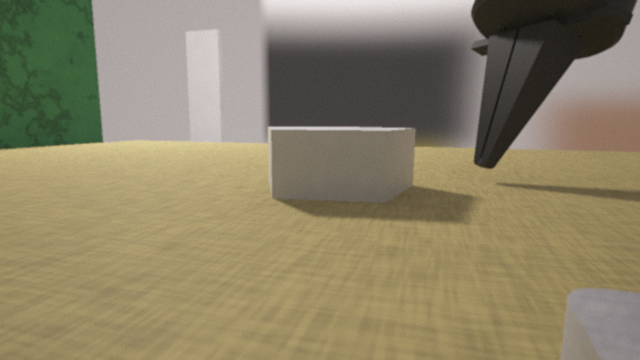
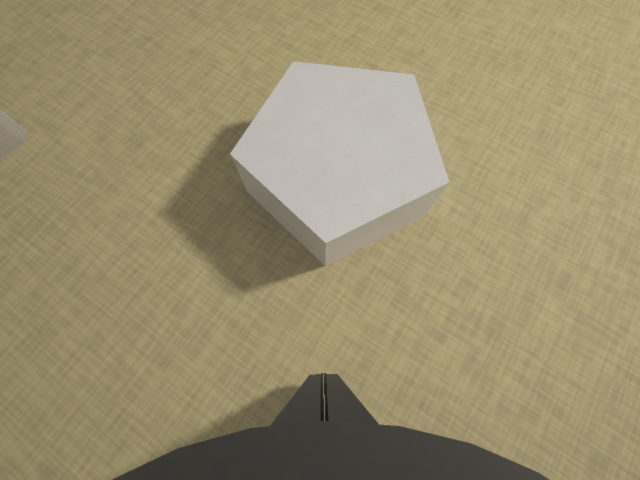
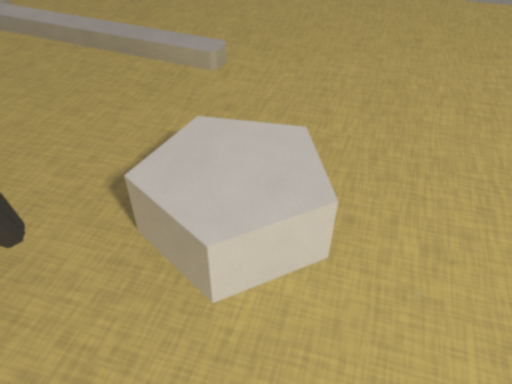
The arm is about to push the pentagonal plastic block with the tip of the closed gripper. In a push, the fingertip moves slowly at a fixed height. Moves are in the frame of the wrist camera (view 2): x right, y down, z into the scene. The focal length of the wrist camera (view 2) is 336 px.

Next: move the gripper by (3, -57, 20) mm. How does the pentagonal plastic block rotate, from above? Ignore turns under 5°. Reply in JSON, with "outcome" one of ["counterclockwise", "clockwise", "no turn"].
{"outcome": "no turn"}
